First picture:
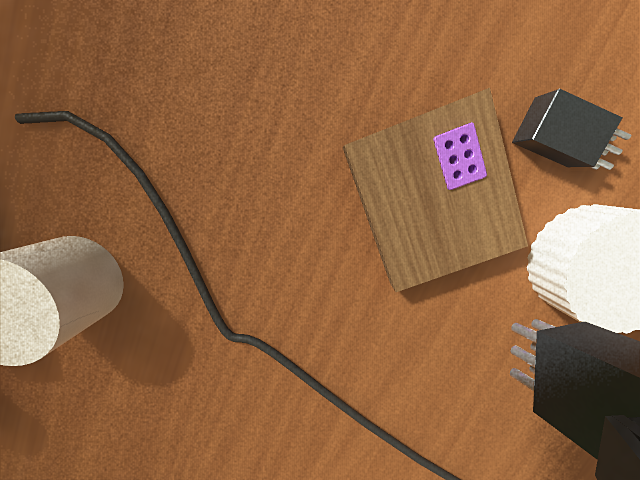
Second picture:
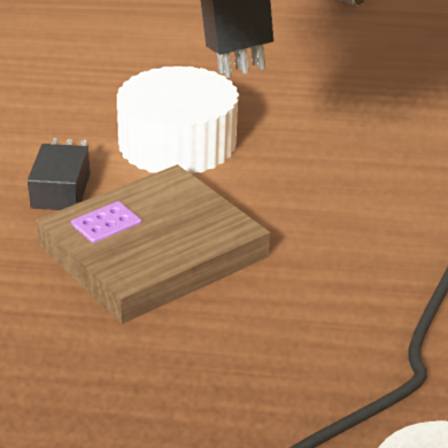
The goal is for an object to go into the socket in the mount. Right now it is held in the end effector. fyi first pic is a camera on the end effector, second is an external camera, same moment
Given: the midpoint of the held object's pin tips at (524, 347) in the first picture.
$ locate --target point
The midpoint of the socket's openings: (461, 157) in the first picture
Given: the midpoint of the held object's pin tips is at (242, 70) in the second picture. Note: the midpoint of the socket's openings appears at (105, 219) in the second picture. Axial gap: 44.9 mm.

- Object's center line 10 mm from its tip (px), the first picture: (572, 374)
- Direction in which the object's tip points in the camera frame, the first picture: [-0.23, -0.13, 0.96]
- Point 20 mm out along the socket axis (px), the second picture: (102, 163)
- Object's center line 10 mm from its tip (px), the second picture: (238, 34)
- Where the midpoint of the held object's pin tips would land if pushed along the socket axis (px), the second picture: (235, 204)
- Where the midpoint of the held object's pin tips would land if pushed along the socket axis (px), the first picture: (442, 277)
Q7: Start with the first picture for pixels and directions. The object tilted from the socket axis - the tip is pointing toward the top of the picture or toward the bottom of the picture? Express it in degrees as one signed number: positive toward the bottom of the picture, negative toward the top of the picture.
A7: 9
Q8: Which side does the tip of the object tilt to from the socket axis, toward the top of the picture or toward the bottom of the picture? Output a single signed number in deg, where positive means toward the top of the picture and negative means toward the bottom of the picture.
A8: -9
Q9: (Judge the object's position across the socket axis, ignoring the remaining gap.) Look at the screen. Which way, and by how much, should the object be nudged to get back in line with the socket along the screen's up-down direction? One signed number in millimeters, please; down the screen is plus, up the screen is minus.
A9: -39.7 mm
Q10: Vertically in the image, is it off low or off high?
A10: Low
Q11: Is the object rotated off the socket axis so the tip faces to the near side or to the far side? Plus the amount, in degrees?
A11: 11 degrees to the near side
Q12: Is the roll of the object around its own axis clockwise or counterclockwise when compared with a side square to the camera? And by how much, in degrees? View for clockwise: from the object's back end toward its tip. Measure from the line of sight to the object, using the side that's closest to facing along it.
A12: 33 degrees counterclockwise
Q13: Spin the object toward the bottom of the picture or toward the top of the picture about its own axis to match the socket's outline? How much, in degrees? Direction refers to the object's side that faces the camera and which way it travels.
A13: 18 degrees down
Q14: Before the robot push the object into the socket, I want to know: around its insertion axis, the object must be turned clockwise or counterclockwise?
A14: Counterclockwise
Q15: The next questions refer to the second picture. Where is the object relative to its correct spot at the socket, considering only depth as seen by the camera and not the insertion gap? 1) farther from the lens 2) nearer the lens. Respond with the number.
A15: 1
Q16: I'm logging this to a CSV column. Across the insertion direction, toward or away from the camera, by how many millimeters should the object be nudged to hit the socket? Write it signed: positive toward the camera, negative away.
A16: 7.7
